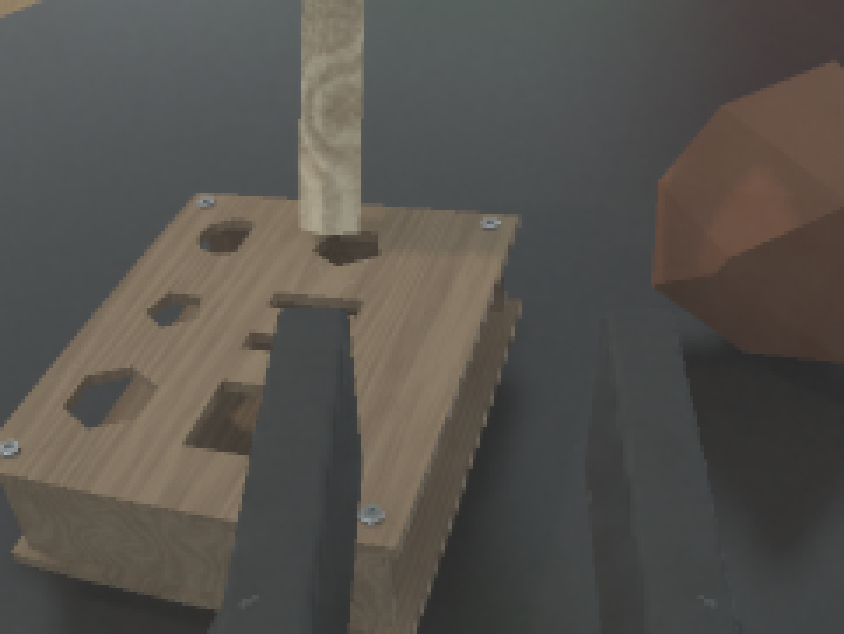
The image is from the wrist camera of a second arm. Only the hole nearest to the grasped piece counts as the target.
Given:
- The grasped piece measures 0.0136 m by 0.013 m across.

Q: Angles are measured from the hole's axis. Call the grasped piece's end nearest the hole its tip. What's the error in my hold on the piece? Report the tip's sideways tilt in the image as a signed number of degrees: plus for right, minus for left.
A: -8°
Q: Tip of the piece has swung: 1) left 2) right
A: 1
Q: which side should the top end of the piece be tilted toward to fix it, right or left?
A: left
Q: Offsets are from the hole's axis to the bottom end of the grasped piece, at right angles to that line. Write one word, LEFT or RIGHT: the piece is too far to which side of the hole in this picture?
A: LEFT
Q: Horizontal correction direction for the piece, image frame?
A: right
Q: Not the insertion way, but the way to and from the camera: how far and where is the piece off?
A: 5.1 mm too far from the camera
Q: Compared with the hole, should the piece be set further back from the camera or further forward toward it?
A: Further forward
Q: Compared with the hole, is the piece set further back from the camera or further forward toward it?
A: Further back
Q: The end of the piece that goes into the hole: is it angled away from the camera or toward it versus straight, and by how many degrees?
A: Toward the camera, 17°
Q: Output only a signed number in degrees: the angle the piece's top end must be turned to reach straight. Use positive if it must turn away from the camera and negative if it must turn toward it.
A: -17
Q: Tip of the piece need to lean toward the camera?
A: No
